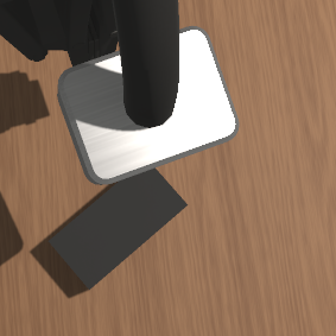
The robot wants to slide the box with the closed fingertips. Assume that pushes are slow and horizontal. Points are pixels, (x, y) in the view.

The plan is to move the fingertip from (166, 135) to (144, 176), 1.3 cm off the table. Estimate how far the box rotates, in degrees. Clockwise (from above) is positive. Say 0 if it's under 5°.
0
